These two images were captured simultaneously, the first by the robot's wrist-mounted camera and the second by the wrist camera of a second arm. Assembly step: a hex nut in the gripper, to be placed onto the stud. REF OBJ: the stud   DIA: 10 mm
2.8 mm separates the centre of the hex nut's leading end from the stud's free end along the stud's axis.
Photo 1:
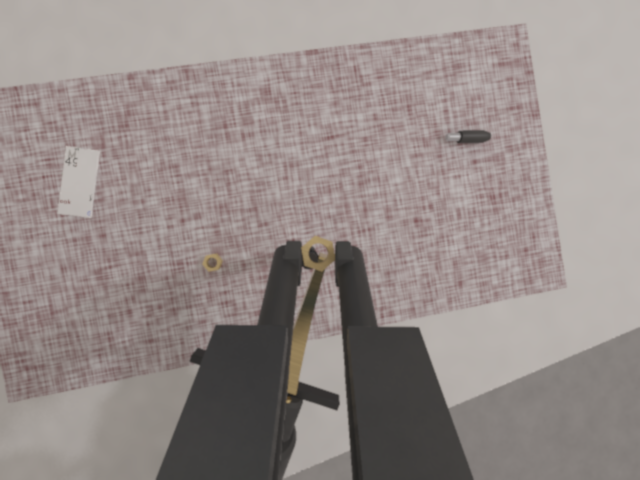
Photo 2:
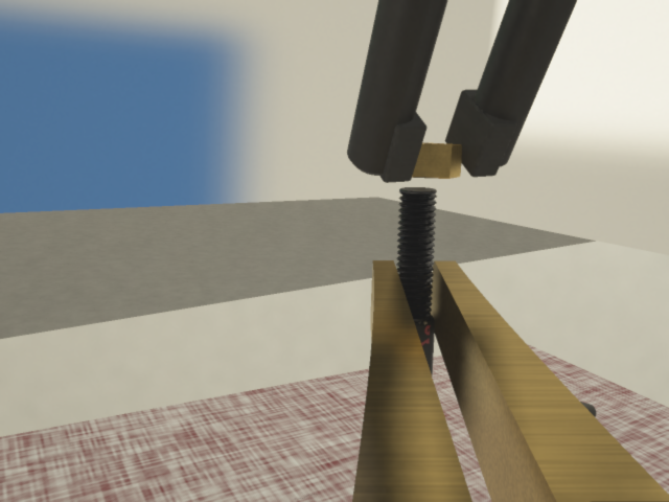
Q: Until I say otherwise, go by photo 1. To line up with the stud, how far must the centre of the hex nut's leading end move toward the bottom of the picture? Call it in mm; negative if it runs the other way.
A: 4
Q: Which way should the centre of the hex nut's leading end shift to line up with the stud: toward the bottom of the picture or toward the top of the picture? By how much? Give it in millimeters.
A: 4 mm down
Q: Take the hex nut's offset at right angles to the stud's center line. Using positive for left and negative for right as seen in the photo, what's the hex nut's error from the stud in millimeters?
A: -4 mm
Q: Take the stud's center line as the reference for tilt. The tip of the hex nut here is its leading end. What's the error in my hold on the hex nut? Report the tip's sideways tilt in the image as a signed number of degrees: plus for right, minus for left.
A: -2°
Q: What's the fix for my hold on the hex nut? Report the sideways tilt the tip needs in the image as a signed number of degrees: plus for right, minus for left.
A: 2°
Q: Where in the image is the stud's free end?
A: (309, 260)
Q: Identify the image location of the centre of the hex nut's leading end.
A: (317, 253)
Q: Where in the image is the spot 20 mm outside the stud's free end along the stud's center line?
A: (309, 263)
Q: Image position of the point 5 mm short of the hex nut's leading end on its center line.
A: (318, 253)
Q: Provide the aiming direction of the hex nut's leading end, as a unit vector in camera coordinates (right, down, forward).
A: [-0.07, 0.01, 1.00]
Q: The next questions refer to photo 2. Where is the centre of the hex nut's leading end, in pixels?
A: (425, 175)
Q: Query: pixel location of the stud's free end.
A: (418, 189)
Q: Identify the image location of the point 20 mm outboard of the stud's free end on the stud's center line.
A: (421, 109)
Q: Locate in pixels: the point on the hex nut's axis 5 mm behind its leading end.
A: (426, 156)
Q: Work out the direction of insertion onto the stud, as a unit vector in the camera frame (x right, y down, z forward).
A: [-0.01, 0.98, 0.22]
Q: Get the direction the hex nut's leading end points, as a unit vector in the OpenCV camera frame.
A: [-0.04, 0.98, 0.19]
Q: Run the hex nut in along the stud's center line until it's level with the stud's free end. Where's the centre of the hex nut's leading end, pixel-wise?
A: (425, 186)
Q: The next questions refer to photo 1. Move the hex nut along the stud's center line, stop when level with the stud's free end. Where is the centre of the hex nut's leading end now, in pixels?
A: (317, 252)
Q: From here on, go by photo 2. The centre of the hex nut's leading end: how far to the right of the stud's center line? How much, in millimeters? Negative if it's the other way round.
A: 2
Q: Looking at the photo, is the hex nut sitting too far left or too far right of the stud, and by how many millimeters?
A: Too far right, 2 mm
